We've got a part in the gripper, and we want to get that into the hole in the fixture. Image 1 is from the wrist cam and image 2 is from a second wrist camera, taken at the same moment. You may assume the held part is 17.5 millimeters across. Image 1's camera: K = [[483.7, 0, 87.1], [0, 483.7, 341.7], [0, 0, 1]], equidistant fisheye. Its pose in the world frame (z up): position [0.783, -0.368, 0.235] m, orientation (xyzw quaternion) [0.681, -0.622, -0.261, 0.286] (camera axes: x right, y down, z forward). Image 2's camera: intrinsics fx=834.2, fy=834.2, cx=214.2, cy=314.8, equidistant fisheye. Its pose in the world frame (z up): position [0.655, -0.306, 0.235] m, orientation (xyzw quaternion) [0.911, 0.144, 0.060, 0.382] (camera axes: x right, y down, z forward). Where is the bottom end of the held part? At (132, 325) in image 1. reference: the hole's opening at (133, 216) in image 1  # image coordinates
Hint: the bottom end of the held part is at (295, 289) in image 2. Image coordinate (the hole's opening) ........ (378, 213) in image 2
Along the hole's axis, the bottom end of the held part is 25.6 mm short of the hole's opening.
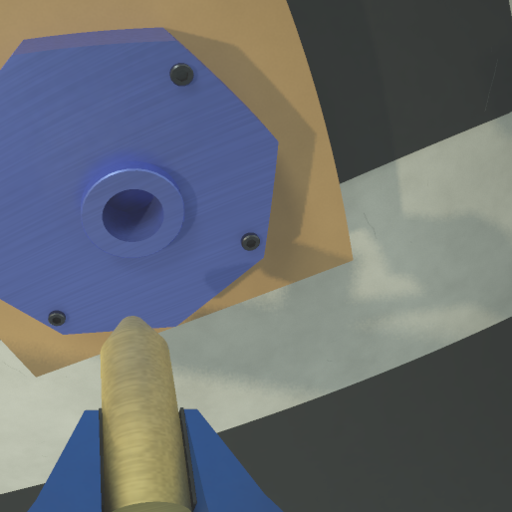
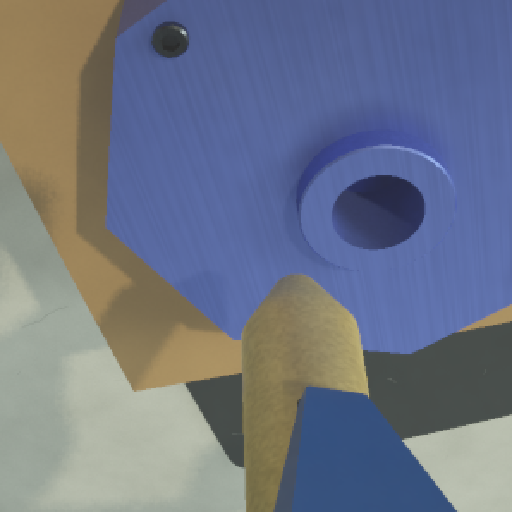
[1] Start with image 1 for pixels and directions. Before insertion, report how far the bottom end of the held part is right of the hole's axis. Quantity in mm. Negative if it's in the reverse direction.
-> -3.9
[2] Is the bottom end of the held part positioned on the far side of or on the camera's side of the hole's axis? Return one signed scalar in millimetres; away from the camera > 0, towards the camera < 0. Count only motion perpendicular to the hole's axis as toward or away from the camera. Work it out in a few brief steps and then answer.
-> Image 1: tip at (132, 325), hole at (133, 216)
Image 2: tip at (295, 289), hole at (378, 213)
Let g be the gap along the axis, d the offset away from image 1's camera, and s the offset to the right in image 1
s ≈ -3.9 mm
In image 1 it looks 28.6 mm out along the axis: 0.52 g + 0.86 d + 0.02 s = 28.6
In image 2 it looks 8.6 mm out along the axis: 0.64 g - 0.28 d + 0.71 s = 8.6
Solving: g = 25.6 mm, d = 17.9 mm
So: 17.9
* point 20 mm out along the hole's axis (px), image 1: (139, 256)
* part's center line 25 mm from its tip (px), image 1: (138, 399)
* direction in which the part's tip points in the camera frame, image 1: [0.00, -0.71, 0.70]
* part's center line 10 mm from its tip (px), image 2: (299, 336)
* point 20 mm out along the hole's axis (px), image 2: (395, 288)
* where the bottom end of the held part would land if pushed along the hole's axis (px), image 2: (285, 190)
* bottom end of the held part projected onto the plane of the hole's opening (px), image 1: (126, 267)
